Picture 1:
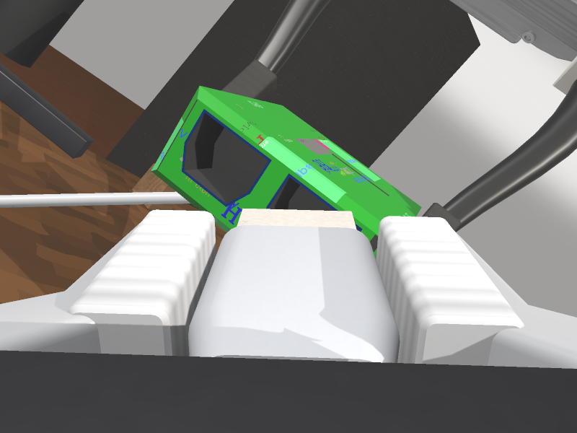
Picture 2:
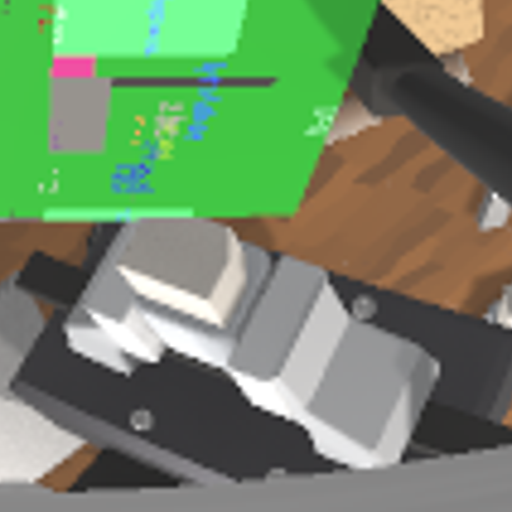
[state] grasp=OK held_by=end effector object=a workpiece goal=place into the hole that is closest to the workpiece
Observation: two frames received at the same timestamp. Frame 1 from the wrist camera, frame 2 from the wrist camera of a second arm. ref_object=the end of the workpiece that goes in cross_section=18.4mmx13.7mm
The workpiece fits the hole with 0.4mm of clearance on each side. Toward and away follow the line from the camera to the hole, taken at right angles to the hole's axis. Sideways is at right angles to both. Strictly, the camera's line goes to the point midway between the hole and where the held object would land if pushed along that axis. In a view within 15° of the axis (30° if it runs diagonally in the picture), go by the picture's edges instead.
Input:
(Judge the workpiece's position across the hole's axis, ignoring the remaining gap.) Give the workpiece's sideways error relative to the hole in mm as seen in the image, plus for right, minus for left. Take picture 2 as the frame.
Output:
+4.8 mm
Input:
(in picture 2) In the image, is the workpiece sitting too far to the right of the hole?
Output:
Yes
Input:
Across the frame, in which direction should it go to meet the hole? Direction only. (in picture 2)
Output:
left
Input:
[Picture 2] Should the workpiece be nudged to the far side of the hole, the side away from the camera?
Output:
Yes
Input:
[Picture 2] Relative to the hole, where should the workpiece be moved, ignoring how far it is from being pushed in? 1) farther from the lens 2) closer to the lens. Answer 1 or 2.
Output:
1
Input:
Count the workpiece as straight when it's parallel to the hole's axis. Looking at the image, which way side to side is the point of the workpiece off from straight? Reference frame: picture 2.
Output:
Left
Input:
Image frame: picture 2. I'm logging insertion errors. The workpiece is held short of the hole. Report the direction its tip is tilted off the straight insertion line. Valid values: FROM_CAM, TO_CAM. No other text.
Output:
TO_CAM
